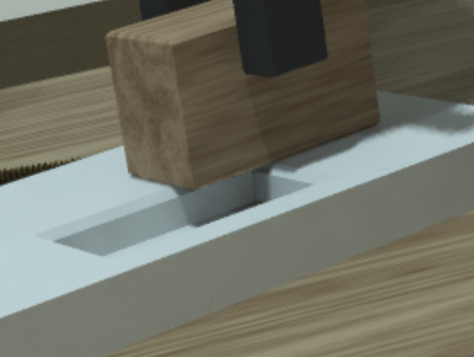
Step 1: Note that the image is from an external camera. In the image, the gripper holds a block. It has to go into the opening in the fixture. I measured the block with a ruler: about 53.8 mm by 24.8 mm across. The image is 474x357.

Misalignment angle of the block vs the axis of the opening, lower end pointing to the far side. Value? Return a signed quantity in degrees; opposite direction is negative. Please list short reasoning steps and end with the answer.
If it were straight, the block would be seen about 75° from end-on
It's seen about 75° from end-on
Its top leans 75 - 75 = 0°
Answer: 0
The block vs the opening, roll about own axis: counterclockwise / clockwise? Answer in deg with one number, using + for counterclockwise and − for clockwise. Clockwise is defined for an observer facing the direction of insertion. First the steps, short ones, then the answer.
Across its lower end, its midline runs from (164, 183) to (342, 120)
Matched to the opening, that would run from (163, 183) to (343, 120)
So it's rolled about 1° counterclockwise
Answer: 1
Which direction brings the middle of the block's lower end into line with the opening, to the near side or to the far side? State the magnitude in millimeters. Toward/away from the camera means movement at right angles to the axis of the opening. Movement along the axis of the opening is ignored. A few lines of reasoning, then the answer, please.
Lower end at (256, 150), opening at (185, 205)
Gap along the axis ≈ 0.2 mm
Pushed straight in, it lands at (256, 151)
Its miss has a component of 42.8 px to the far side
Scale that way ≈ 1.25 px/mm
Offset = 42.8 / 1.25 = 34.2 mm
Answer: near side, 34.2 mm
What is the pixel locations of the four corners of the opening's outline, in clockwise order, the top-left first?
(45, 234), (250, 162), (324, 177), (113, 254)
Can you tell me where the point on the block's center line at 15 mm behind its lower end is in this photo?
(246, 87)
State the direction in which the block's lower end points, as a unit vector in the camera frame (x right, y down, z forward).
[0.15, 0.95, 0.28]
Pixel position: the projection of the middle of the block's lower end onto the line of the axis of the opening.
(185, 205)
